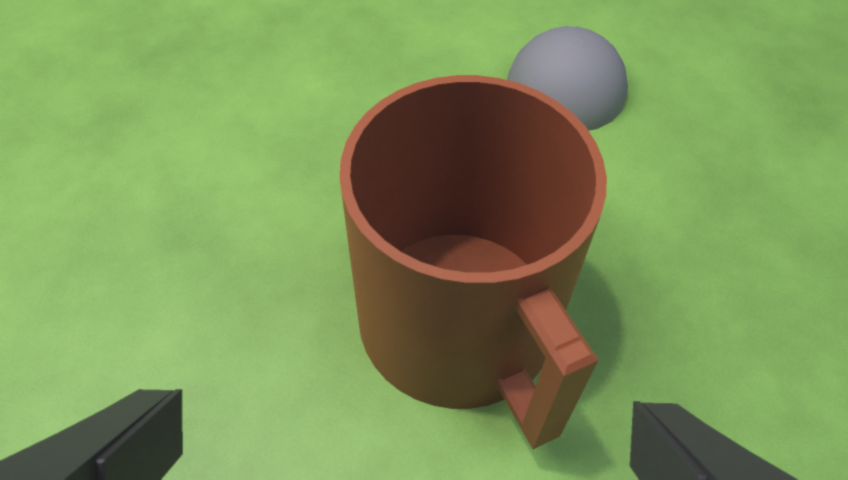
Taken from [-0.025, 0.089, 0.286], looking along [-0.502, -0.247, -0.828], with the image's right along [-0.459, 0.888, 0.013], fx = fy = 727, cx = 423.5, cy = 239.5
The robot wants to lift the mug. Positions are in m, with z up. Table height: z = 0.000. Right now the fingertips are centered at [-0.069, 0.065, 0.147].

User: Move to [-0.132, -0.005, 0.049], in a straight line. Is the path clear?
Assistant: No.

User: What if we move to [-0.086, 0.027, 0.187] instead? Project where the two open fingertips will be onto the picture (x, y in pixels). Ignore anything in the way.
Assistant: [9, 160] and [509, 173]

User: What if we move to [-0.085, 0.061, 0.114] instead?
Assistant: [246, 406] and [604, 416]

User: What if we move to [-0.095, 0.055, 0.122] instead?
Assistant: [243, 347] and [600, 356]
